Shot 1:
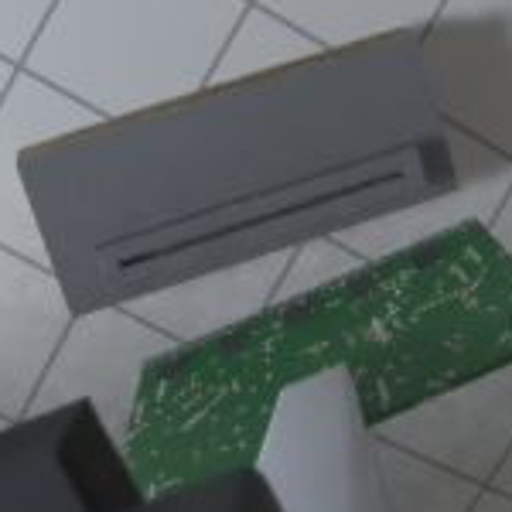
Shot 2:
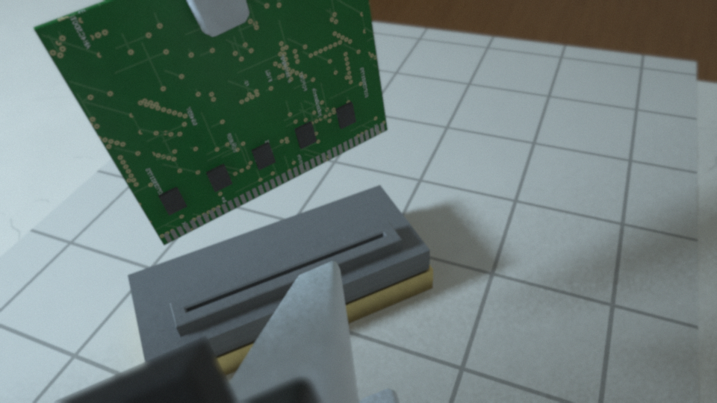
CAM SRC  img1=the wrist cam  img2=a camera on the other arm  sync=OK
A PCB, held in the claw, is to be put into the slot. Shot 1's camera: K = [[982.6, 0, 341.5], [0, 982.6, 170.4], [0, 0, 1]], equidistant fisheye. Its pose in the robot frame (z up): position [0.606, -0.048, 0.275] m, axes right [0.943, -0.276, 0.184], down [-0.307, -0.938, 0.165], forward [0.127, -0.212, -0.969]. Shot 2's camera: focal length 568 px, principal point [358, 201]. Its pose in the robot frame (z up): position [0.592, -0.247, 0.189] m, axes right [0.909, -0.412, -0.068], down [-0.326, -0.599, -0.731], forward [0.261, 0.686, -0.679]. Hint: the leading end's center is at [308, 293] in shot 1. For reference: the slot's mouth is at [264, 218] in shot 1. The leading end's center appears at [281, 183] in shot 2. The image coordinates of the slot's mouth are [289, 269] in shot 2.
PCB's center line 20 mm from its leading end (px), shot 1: [315, 325]
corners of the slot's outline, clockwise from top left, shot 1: [124, 260], [400, 169], [401, 176], [126, 267]
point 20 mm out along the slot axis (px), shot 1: [273, 236]
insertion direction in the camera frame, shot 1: [-0.18, -0.16, 0.97]
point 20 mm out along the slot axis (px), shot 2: [281, 232]
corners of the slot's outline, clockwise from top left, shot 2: [189, 306], [379, 233], [381, 236], [190, 309]
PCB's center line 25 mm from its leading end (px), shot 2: [259, 118]
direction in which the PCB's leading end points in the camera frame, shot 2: [0.15, 0.70, 0.70]
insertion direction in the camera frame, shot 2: [0.07, 0.73, 0.68]
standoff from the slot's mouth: 47 mm
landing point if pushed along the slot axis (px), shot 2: [302, 280]
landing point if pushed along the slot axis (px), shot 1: [281, 241]

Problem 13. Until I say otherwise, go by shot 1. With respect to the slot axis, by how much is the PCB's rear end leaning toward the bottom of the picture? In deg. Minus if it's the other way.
1

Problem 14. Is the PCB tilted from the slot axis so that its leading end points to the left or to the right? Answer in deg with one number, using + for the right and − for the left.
5

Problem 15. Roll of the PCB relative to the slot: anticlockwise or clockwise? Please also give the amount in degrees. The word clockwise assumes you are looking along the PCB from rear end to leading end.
anticlockwise, 7 degrees

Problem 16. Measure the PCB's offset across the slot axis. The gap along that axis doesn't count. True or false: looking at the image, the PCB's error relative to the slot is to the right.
True

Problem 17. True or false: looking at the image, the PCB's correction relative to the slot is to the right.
False

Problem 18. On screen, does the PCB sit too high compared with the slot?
No

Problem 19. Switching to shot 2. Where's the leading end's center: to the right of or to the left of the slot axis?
right

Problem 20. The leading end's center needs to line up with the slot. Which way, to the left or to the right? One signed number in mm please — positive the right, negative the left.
-4

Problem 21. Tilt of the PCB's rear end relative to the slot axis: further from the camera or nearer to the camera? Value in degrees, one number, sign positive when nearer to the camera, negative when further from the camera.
1
